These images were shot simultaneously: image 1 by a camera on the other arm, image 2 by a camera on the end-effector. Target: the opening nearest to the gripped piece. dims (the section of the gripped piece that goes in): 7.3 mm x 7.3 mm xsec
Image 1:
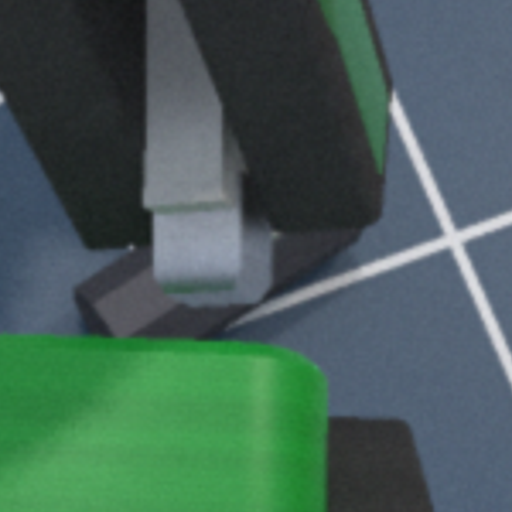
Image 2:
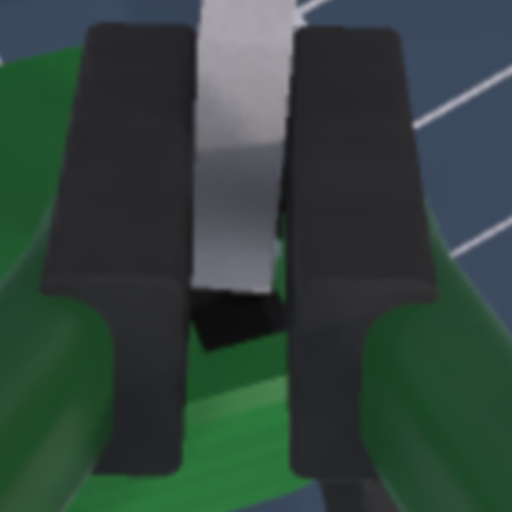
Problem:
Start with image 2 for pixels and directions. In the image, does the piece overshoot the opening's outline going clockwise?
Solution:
Yes.
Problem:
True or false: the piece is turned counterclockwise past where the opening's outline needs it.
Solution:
False
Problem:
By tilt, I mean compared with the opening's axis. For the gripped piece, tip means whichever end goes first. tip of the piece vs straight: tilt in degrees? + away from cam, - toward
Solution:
+7°
